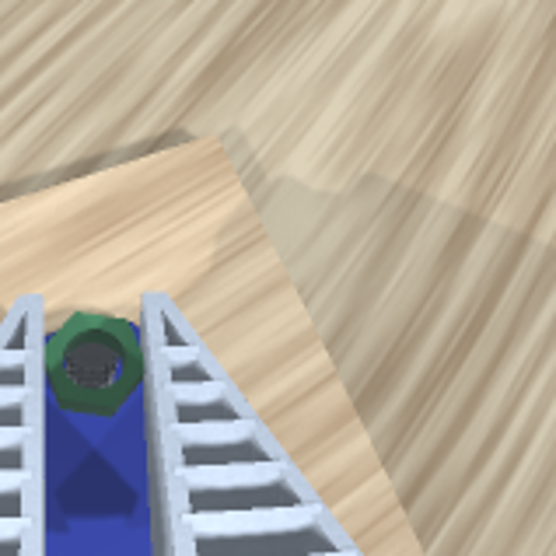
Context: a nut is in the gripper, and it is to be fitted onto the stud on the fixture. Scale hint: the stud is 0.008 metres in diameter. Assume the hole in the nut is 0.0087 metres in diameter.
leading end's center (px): (92, 371)
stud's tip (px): (92, 346)
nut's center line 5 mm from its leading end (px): (93, 362)
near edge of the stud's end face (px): (90, 370)
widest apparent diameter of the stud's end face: 52 px
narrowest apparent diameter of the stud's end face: 48 px
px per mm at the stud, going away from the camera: 6.3
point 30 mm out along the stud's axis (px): (100, 268)
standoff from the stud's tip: 3.1 mm
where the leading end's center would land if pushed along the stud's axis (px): (92, 377)
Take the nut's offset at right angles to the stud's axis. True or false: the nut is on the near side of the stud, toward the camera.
True
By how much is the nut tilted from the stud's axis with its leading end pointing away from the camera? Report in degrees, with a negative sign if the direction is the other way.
1
